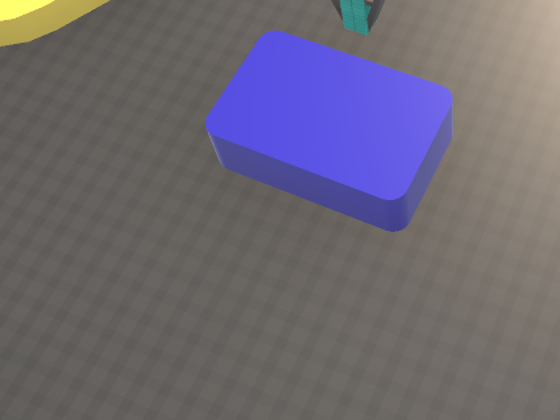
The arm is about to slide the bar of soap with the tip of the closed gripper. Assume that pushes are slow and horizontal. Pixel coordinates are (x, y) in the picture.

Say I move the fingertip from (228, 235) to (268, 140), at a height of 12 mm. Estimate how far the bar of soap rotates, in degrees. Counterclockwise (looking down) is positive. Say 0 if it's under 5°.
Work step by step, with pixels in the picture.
In the picture, it goes mostly up.
The center of mass is at (332, 128).
The push's line passes left of the center of mass.
Pushing up, left of the center of mass, turns it clockwise.
Answer: -15
